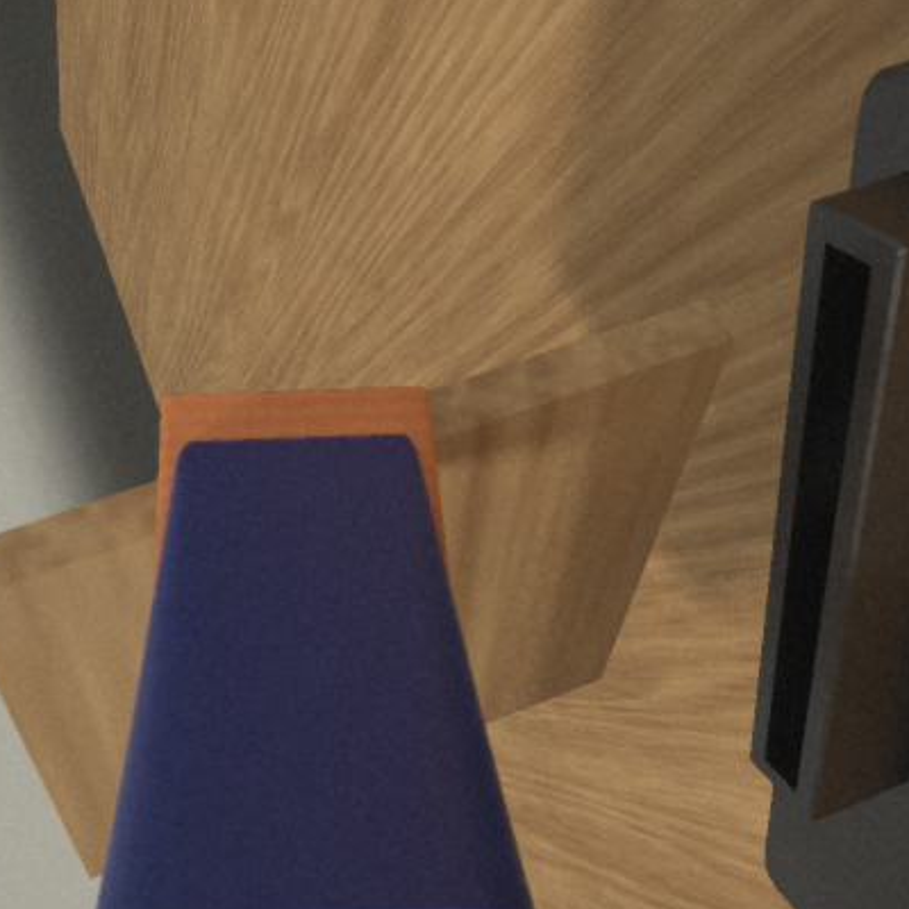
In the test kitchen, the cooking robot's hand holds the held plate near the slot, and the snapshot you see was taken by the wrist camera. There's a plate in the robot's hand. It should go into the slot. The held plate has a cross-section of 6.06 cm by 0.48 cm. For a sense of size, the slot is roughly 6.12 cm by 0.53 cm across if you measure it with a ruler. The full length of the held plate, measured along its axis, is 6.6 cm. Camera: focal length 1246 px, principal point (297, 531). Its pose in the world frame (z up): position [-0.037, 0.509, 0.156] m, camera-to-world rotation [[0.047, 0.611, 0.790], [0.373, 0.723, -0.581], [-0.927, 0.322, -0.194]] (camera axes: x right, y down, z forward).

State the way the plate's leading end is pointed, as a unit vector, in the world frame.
[0.00, 0.00, -1.00]
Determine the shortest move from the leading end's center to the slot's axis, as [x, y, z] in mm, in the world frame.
[-7.9, 14.2, 0.0]
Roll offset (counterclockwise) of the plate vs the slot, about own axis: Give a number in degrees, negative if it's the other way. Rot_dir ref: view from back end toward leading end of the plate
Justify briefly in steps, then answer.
Across its leading end, its midline runs from (632, 506) to (656, 541)
Matched to the slot, that would run from (631, 512) to (657, 536)
So it's rolled about 20° clockwise
Answer: -20
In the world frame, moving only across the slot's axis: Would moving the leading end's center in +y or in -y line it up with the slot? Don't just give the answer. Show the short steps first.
Move down in the image ≈ 8.5 mm, along [0.49, 0.87, 0.00]
Move away from the camera ≈ -13.8 mm, along [0.87, -0.49, 0.00]
y: 8.5 × 0.87 + -13.8 × -0.49 = 14.2 mm
Answer: +y
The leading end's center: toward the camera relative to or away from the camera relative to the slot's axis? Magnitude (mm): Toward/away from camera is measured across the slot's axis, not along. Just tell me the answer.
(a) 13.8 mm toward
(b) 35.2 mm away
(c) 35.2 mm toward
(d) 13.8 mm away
d
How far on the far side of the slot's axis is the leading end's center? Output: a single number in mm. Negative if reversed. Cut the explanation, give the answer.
+13.8
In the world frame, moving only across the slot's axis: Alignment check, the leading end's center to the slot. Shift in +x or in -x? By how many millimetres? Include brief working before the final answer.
Move down in the image ≈ 8.5 mm, along [0.49, 0.87, 0.00]
Move away from the camera ≈ -13.8 mm, along [0.87, -0.49, 0.00]
x: 8.5 × 0.49 + -13.8 × 0.87 = -7.8 mm
Answer: -x, 7.8 mm
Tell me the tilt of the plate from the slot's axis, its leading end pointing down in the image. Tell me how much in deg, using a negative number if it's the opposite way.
0
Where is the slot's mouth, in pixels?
(808, 556)
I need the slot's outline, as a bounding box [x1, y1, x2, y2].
[764, 241, 872, 793]
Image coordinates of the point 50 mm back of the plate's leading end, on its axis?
(186, 692)
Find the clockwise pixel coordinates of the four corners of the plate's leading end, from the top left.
(704, 299), (736, 337), (602, 678), (583, 647)
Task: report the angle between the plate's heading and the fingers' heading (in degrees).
70°
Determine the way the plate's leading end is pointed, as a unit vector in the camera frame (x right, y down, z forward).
[0.93, -0.32, 0.19]
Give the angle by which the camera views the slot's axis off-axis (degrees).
58°
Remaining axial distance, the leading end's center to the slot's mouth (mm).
7.3 mm
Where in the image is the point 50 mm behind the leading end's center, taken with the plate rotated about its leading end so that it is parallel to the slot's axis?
(186, 692)
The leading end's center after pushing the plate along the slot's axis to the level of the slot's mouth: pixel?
(704, 501)
